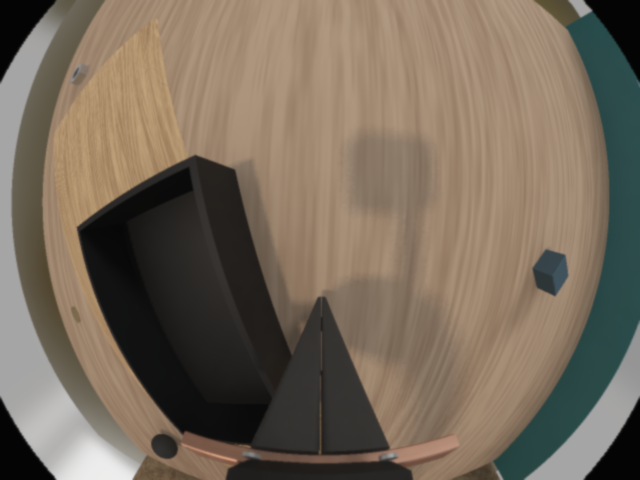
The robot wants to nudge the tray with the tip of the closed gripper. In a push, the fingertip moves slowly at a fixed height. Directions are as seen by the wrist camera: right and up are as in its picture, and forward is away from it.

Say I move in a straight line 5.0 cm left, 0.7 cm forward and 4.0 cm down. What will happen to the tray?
It slides, and turns clockwise by about 20° (seen from above).

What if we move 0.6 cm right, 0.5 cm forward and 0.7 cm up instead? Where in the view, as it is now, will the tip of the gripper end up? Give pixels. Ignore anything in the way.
[331, 286]

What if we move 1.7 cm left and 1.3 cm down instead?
[294, 319]
